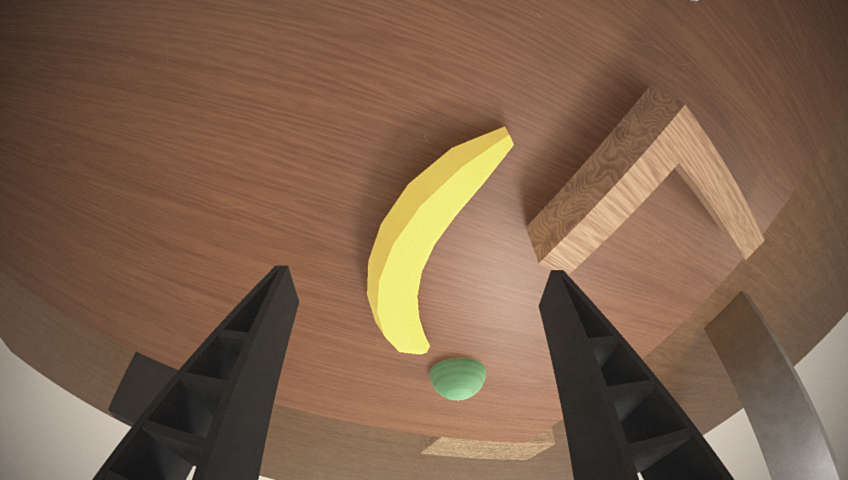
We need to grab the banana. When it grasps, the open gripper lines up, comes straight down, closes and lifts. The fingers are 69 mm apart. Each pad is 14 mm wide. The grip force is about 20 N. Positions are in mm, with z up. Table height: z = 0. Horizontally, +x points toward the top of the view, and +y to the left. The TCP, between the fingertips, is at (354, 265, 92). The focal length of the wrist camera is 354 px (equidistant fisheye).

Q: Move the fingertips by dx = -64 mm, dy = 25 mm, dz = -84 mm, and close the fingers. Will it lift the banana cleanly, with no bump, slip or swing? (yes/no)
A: yes

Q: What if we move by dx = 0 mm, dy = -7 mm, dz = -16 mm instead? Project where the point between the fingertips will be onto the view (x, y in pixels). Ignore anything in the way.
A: (442, 250)

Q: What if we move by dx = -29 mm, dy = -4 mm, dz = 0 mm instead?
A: (433, 351)

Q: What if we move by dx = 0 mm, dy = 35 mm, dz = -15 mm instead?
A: (307, 253)

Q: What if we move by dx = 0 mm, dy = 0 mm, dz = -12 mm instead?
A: (419, 259)

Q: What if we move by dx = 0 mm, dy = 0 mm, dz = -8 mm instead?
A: (419, 269)

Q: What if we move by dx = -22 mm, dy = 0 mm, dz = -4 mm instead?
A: (420, 328)

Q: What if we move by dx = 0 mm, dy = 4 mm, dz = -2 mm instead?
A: (403, 282)

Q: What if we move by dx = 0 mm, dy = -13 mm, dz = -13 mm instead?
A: (464, 256)
